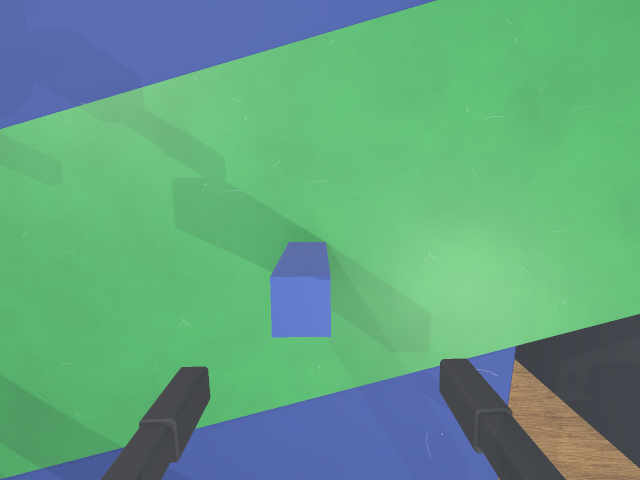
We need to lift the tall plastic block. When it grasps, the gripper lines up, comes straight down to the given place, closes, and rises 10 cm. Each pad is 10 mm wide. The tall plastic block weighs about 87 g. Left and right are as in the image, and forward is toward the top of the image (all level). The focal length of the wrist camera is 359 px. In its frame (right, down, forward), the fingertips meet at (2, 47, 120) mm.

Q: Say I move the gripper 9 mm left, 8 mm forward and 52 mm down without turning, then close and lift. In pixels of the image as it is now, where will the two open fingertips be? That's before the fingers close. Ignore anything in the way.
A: (221, 307) and (383, 302)

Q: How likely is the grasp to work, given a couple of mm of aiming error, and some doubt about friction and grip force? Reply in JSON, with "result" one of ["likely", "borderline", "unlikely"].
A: {"result": "unlikely"}

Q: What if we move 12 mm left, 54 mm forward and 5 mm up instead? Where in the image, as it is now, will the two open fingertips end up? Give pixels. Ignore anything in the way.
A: (156, 224) and (413, 216)
